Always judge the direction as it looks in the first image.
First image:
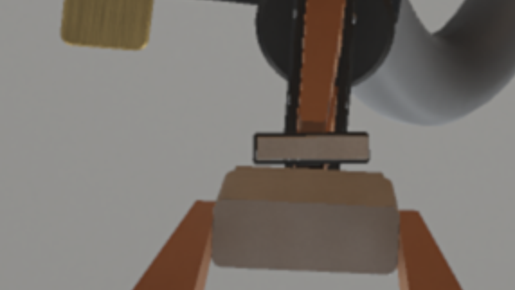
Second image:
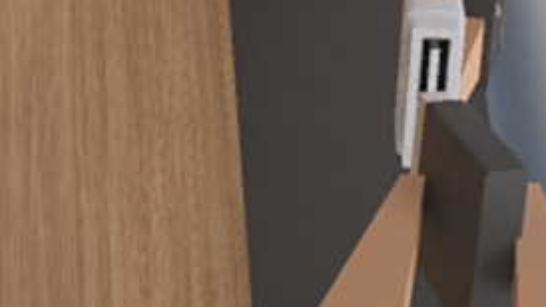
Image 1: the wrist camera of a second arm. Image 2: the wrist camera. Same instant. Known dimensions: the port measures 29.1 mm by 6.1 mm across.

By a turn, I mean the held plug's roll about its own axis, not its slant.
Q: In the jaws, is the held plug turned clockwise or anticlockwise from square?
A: Anticlockwise
